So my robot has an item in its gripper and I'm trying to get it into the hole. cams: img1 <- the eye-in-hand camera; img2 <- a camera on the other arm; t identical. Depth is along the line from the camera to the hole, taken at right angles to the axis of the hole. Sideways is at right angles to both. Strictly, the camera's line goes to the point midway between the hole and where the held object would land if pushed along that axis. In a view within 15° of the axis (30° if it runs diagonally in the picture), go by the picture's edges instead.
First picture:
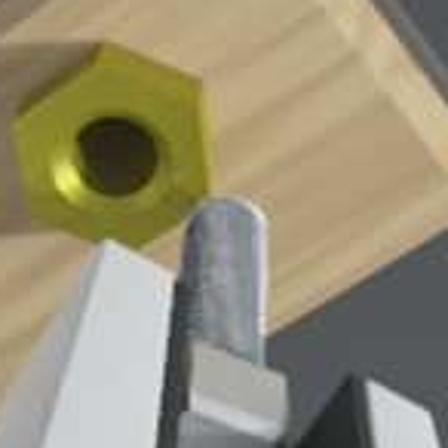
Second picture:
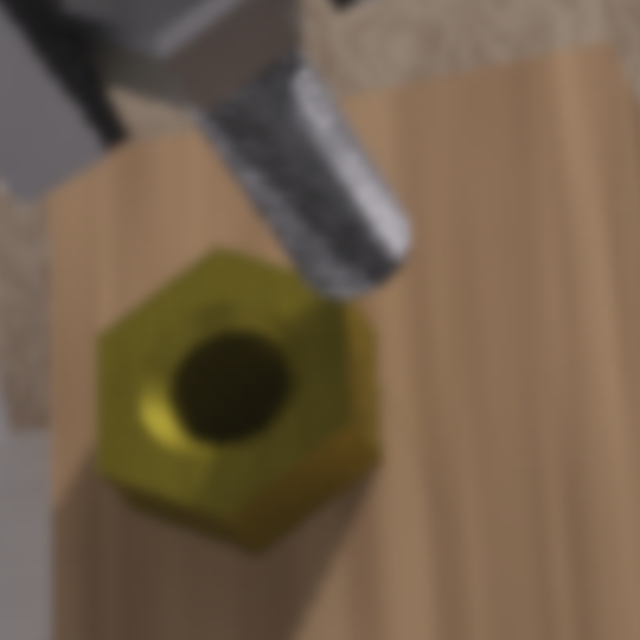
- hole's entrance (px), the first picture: (112, 163)
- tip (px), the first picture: (226, 230)
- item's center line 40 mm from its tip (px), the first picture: (205, 439)
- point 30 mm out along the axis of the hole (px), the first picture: (77, 292)
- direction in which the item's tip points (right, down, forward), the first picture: [0.06, -0.42, 0.91]
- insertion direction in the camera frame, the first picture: [0.05, -0.40, 0.91]
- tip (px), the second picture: (355, 248)
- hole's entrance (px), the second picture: (221, 378)
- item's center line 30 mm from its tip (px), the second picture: (232, 60)
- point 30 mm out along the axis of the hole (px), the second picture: (80, 203)
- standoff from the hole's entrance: 4 mm
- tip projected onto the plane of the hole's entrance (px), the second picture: (370, 270)
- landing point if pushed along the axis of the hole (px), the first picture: (227, 214)
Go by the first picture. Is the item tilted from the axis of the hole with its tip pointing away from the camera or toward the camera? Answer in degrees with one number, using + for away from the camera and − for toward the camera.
-1
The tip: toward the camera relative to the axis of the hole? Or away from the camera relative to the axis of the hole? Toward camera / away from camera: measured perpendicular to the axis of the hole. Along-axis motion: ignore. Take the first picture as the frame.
away
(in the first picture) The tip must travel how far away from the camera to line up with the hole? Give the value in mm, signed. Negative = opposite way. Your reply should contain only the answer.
-4
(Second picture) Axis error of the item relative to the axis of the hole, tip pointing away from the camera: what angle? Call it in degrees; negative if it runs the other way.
1
